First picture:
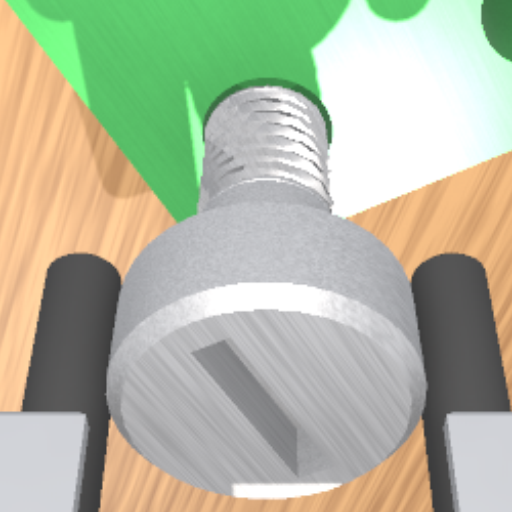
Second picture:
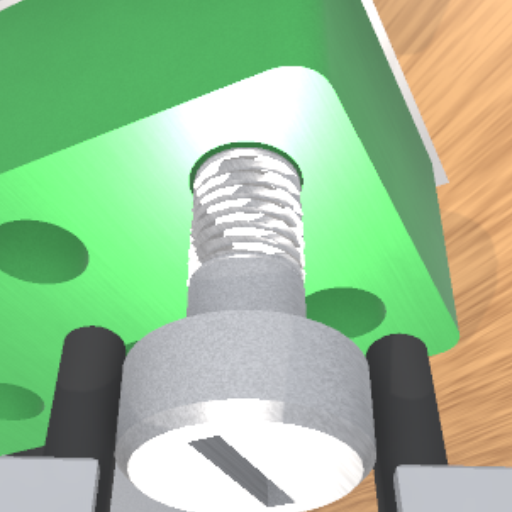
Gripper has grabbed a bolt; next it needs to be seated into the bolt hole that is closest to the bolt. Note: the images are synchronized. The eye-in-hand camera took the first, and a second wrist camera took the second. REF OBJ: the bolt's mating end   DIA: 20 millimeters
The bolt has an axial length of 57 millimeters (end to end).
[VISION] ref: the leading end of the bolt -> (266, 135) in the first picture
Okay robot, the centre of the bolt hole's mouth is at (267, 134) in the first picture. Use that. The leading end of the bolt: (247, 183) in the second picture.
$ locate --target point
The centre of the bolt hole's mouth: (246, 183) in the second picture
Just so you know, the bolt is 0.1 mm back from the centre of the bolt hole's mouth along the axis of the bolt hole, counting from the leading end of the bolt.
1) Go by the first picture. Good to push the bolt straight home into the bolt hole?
Yes. It's lined up and straight, so guide it straight in.
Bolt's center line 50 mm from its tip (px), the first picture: (266, 369)
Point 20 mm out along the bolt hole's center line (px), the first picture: (267, 213)
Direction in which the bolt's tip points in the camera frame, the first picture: [0.00, -0.65, 0.76]
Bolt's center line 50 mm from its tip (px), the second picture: (245, 431)
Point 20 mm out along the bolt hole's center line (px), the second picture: (245, 270)
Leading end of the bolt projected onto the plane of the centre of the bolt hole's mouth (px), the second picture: (247, 182)
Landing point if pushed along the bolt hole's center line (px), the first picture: (266, 134)
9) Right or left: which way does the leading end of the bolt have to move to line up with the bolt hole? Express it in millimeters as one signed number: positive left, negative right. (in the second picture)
0
